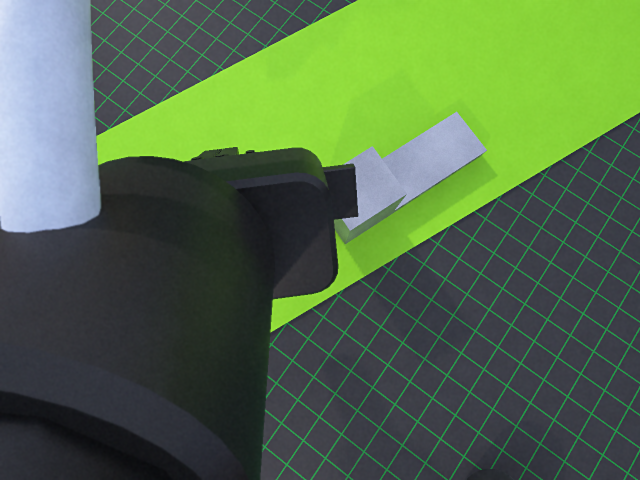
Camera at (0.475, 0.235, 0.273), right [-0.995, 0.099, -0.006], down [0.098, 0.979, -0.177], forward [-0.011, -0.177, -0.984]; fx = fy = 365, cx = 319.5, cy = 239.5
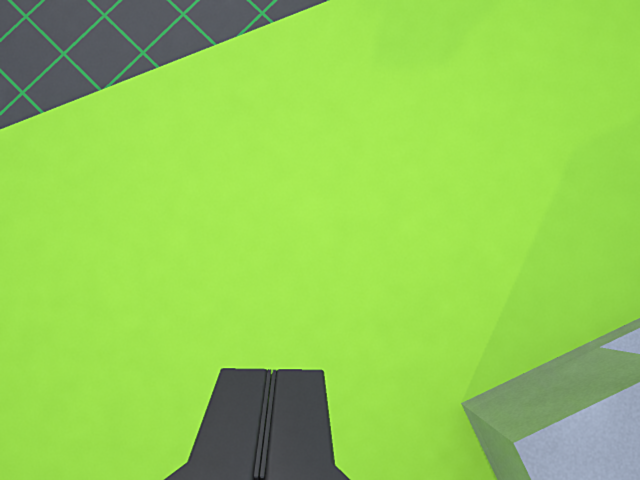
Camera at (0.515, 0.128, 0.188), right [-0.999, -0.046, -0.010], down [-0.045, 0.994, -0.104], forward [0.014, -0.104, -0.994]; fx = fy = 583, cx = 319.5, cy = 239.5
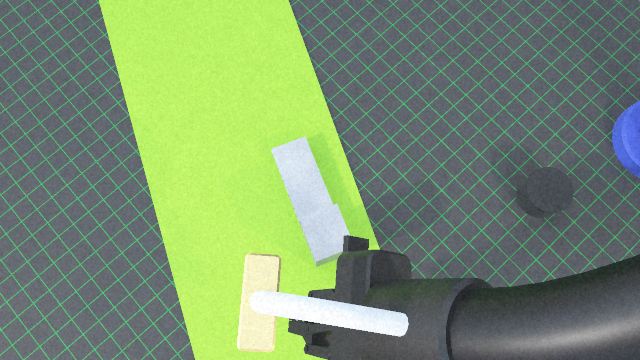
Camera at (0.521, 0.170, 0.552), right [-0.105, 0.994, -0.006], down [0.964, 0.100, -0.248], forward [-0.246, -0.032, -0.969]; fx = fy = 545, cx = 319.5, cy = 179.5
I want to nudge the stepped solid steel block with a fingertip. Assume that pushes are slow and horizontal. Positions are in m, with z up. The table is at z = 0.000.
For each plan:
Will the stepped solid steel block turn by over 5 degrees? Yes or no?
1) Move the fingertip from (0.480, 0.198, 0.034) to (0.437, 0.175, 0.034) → Yes
